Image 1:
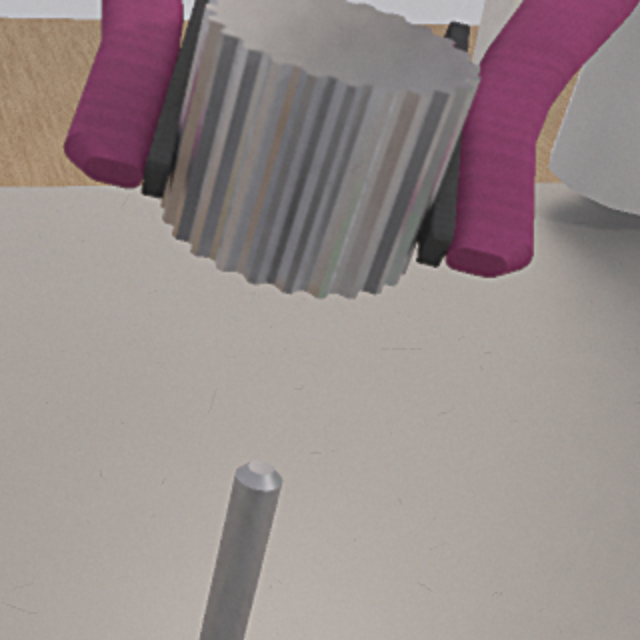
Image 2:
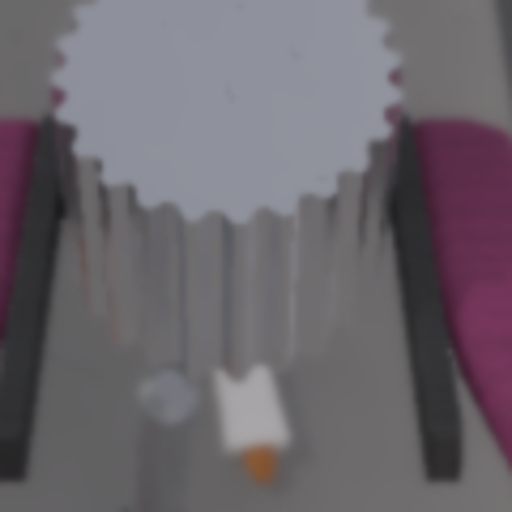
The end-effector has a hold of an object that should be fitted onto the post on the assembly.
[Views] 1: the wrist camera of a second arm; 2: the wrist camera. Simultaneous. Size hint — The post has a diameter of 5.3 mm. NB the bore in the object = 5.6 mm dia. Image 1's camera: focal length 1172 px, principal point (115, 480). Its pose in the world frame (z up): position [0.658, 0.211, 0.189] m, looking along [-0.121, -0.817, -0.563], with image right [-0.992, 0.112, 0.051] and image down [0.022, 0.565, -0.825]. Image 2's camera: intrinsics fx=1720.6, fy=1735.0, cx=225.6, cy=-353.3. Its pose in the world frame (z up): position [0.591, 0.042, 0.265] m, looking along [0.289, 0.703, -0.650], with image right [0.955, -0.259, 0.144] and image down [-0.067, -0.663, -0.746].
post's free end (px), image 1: (261, 467)
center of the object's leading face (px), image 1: (284, 231)
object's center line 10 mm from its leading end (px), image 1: (313, 135)
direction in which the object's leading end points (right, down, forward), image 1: [-0.18, 0.76, 0.62]
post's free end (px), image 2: (170, 386)
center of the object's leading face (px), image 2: (226, 229)
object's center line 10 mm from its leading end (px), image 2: (226, 149)
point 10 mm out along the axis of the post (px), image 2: (176, 331)
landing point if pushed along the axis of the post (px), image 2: (204, 388)
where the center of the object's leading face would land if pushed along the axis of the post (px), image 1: (234, 462)

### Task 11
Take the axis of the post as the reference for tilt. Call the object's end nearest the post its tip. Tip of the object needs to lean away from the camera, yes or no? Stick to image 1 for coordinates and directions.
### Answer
No

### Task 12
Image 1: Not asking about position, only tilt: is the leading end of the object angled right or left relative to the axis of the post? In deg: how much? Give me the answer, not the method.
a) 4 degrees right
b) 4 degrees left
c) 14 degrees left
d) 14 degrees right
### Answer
b

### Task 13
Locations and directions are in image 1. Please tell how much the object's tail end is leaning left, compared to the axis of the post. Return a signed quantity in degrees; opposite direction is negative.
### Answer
-4

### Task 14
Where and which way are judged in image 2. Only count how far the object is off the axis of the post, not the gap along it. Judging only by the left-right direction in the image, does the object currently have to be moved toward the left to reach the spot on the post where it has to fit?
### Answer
Yes

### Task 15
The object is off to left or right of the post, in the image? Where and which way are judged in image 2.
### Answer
Right
